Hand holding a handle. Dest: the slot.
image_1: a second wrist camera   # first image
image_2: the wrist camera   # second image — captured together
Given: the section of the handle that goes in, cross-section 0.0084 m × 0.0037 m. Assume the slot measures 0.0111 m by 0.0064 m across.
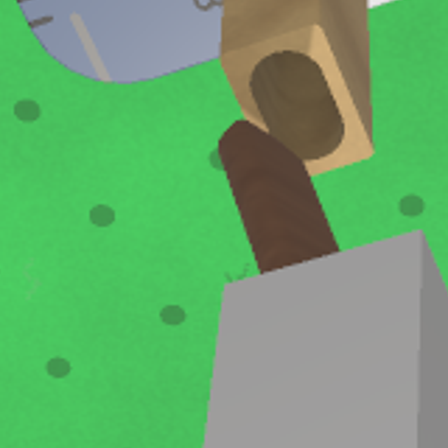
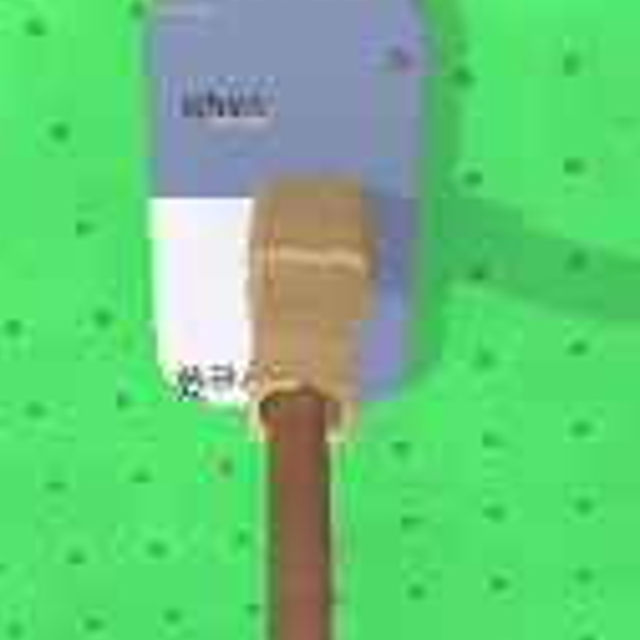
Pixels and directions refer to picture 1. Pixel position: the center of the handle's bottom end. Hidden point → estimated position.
[254, 139]
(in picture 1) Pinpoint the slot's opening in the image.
[297, 106]
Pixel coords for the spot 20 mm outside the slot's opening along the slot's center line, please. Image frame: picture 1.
[296, 236]
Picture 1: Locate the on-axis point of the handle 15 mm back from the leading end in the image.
[284, 219]
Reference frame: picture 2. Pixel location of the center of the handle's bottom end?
[296, 393]
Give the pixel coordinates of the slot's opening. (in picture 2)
[300, 411]
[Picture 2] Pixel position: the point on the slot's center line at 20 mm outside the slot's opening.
[296, 493]
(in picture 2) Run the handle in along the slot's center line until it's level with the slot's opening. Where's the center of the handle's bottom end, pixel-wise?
[297, 384]
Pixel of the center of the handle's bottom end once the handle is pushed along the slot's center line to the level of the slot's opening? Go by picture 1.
[255, 124]
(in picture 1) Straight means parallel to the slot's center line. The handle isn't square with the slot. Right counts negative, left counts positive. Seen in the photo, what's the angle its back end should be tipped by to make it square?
10.0°
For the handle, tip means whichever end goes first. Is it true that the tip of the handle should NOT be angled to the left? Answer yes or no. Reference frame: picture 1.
yes
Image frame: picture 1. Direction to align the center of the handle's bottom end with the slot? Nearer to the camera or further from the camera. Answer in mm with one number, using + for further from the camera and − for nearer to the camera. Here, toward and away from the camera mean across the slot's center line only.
-1.9
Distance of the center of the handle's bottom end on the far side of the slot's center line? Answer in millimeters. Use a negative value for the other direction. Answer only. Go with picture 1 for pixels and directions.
1.9
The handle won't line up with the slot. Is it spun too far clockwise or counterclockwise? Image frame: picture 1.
It's spun 31.5° too far counterclockwise.
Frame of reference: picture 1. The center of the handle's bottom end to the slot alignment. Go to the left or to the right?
right
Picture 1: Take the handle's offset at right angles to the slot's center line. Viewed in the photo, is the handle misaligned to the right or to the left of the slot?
Left
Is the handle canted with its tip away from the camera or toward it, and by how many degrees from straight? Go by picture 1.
Tip away from the camera, 6.3°
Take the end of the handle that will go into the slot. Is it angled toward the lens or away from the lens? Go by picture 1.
Away from the lens
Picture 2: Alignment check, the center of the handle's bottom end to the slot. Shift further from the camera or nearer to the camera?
further
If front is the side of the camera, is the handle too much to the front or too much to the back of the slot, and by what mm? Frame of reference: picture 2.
Too much to the front, 4.0 mm.
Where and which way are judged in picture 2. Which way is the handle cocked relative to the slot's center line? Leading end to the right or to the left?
left
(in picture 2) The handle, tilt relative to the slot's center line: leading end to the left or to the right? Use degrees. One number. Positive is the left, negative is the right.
2.4
